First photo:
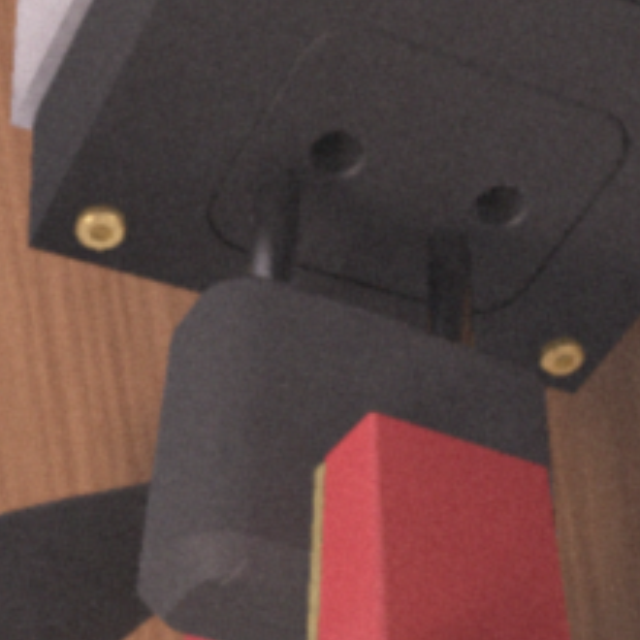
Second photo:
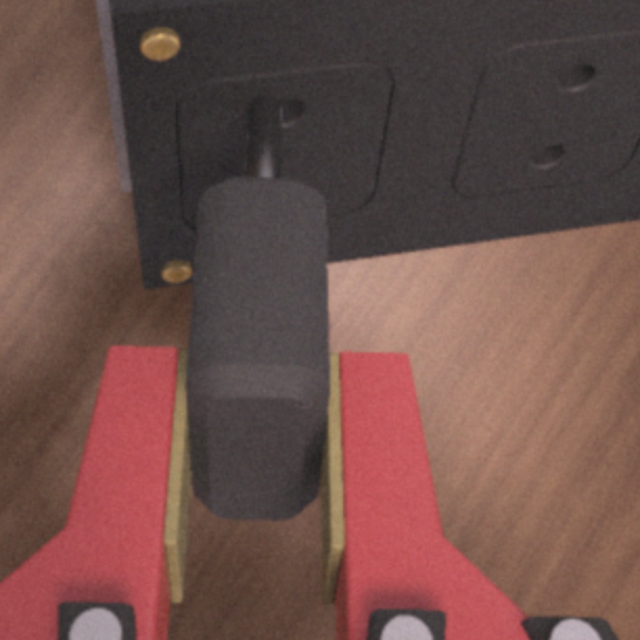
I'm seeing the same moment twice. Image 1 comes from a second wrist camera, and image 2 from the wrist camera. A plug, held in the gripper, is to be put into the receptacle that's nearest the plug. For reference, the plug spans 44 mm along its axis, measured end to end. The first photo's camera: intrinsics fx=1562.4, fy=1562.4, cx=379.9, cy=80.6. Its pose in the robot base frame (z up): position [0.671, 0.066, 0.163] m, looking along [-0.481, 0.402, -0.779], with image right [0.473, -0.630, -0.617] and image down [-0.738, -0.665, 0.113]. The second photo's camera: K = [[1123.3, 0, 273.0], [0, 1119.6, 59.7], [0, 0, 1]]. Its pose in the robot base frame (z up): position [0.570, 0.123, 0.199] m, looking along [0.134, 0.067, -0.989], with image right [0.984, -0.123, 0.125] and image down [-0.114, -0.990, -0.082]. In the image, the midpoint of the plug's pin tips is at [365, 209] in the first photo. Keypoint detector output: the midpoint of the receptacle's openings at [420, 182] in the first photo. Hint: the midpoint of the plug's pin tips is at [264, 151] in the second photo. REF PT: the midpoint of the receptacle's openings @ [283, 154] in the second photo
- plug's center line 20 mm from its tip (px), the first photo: [361, 381]
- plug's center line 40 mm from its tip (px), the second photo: [257, 425]
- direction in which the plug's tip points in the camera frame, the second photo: [0.01, -0.71, 0.71]
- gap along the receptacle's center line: 2.6 mm
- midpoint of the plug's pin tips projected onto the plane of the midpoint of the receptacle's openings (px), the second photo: [260, 136]
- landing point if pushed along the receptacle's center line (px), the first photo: [361, 192]

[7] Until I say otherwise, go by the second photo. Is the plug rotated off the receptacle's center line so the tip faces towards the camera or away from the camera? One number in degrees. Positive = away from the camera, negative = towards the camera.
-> 6

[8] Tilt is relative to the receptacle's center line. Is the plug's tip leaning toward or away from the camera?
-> It's leaning away from the camera.

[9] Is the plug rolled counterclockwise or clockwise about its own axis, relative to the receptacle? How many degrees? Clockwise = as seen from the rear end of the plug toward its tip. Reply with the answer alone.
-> 0°

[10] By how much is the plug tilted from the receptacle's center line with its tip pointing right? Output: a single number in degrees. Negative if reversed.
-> 10

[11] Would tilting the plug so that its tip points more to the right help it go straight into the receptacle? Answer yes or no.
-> no

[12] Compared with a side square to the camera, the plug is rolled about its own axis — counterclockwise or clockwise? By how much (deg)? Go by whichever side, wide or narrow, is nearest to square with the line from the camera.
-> 0°

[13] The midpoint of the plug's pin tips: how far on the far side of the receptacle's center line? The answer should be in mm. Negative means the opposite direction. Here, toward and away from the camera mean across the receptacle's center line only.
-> -5.3

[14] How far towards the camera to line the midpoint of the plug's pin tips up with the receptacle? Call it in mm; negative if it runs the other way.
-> -5.3
